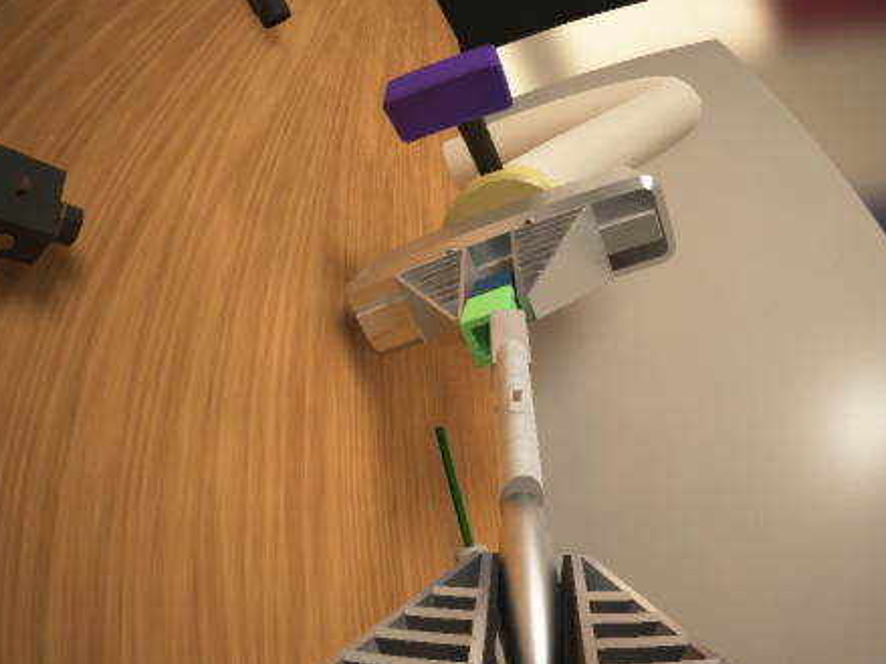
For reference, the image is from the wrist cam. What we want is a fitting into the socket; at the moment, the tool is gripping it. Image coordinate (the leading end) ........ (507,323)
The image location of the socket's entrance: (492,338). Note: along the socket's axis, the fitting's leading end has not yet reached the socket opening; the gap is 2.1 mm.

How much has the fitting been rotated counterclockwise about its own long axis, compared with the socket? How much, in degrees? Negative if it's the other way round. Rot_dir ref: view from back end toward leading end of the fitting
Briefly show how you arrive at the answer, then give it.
Across its leading end, its midline runs from (490,323) to (523,323)
Matched to the socket, that would run from (491,328) to (522,318)
So it's rolled about 22° clockwise
Final answer: -22
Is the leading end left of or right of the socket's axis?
right
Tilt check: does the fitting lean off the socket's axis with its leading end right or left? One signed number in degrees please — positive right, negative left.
-7
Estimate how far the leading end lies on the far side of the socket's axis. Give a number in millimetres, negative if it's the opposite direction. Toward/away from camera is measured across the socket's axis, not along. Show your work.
Leading end at (507,323), socket at (492,338)
Gap along the axis ≈ 2.1 mm
Pushed straight in, it lands at (507,320)
Its miss has a component of 20.0 px toward the camera
Scale that way ≈ 3.22 px/mm
Offset = 20.0 / 3.22 = 6.2 mm
Final answer: -6.2
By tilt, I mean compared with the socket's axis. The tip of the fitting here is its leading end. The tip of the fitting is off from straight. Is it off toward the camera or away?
toward
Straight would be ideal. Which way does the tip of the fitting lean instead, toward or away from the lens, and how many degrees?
Toward the lens, 14°
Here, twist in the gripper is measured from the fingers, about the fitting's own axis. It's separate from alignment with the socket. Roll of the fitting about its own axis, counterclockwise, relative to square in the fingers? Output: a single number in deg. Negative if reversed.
-1
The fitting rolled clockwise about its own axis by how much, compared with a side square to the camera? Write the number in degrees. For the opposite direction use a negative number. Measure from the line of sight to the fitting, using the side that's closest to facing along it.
5
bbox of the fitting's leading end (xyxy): [490, 309, 524, 336]
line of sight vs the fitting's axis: 36°
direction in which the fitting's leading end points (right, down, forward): [-0.07, -0.70, 0.71]
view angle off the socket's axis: 24°
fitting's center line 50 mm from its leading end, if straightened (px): (496,422)
